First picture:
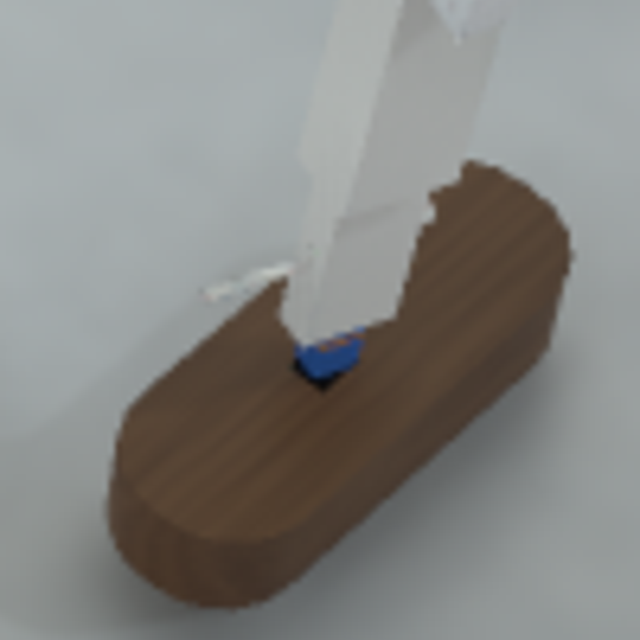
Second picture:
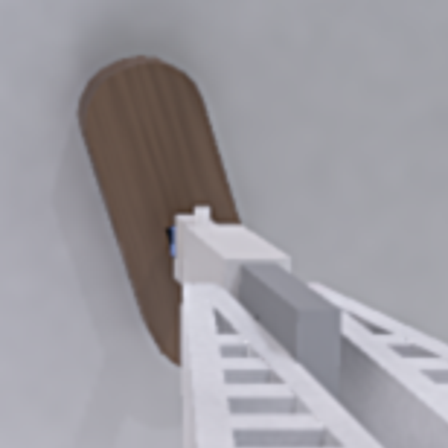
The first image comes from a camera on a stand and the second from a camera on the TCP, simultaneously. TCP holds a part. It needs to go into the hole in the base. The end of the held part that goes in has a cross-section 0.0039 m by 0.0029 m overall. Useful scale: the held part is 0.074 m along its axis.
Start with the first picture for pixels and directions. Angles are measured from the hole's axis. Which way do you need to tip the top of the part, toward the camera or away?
toward
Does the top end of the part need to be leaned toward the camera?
Yes
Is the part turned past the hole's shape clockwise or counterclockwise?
clockwise
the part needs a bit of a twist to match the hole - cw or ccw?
ccw
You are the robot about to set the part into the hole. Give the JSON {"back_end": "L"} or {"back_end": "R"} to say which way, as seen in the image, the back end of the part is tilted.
{"back_end": "R"}
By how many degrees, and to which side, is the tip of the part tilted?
2° to the left
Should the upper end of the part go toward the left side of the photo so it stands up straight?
Yes
